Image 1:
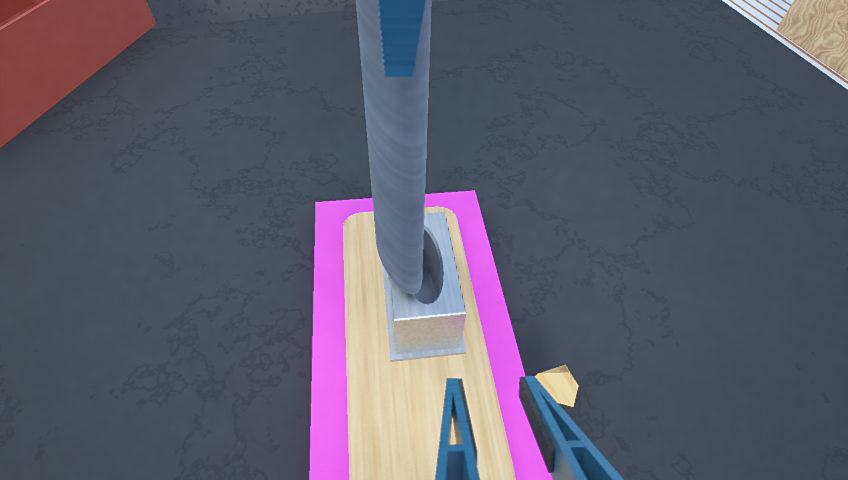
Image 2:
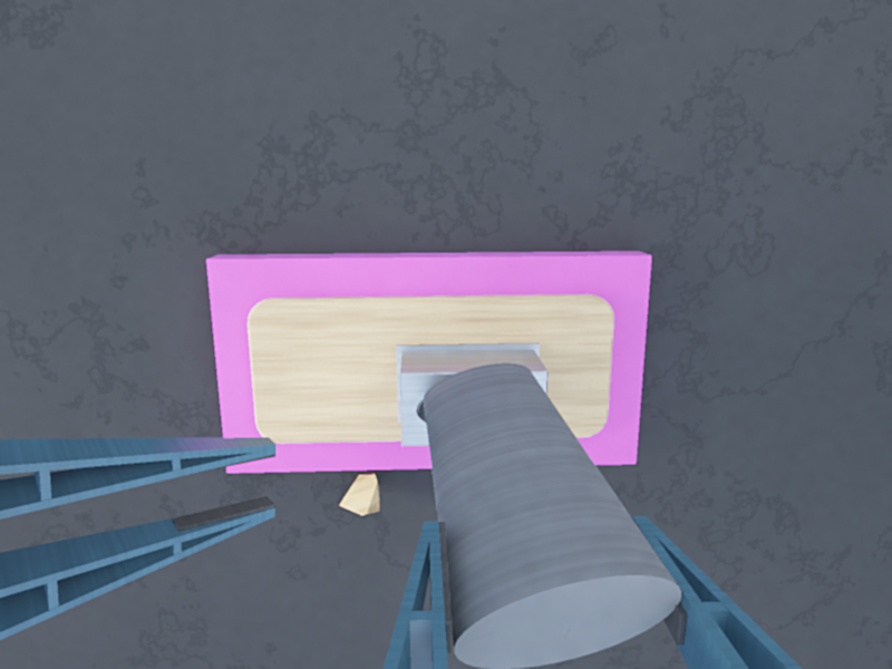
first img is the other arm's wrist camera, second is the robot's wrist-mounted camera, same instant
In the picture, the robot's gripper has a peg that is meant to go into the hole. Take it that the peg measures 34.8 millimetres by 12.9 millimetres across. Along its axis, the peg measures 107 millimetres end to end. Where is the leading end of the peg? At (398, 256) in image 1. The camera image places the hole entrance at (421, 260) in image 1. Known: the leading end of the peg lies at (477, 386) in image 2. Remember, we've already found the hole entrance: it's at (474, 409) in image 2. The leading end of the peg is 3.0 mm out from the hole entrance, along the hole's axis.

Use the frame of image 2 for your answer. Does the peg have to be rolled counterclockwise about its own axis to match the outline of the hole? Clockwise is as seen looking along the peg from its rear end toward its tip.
no
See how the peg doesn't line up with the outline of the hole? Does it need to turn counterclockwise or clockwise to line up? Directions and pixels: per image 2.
clockwise
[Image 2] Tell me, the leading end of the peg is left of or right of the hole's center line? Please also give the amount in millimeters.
right, 2.8 mm
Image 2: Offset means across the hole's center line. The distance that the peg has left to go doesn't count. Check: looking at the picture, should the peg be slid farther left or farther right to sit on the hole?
Farther left
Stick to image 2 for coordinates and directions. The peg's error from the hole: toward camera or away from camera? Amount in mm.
Toward camera, 8.2 mm.
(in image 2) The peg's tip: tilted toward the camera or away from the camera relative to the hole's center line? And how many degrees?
toward, 1 deg
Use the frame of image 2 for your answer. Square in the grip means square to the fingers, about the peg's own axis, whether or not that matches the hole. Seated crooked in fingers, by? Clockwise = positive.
-14°
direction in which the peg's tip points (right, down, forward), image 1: [-0.02, 0.66, 0.75]
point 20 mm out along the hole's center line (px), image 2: (480, 434)
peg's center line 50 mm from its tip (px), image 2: (504, 456)
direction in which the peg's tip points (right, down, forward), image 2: [-0.08, -0.25, 0.97]
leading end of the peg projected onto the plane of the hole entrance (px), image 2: (476, 383)
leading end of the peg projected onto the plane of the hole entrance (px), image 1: (398, 261)
